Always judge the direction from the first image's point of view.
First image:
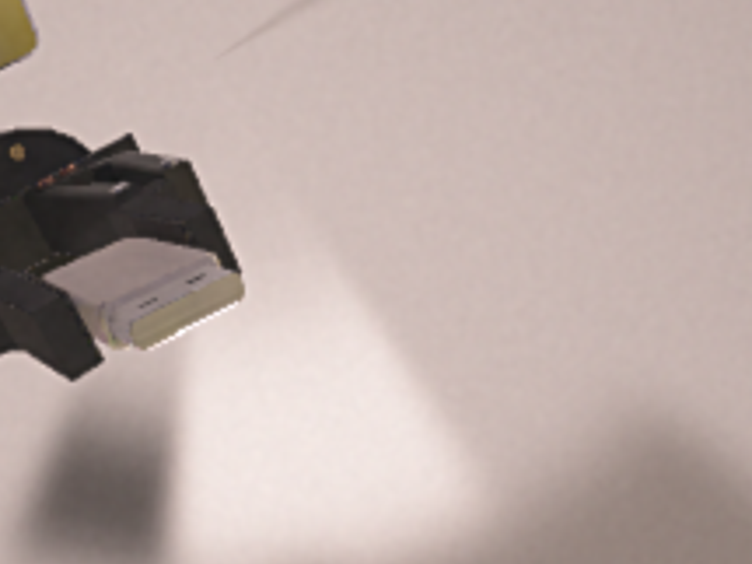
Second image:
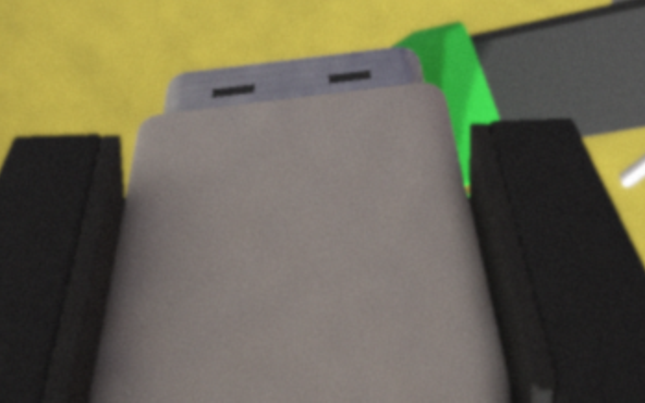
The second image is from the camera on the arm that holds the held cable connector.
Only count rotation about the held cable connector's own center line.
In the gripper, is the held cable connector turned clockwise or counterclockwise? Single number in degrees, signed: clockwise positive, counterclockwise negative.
6
